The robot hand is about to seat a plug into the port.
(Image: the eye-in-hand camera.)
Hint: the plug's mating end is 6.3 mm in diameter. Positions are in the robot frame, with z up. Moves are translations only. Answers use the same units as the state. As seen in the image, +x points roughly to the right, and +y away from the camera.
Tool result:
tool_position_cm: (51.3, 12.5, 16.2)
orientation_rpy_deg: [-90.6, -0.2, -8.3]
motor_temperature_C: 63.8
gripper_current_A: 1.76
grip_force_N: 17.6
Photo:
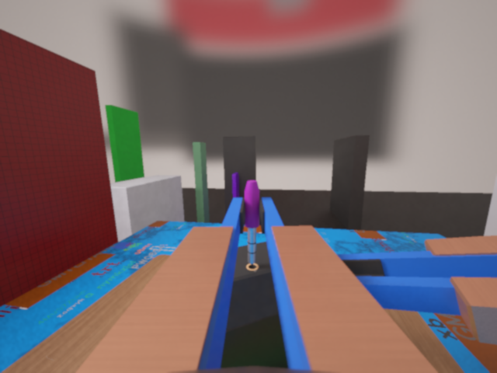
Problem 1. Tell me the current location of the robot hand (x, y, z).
(51.3, 12.5, 16.2)

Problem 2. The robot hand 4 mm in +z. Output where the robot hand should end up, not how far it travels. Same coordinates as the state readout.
(51.3, 12.5, 16.6)

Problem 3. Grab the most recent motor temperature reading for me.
63.8 C
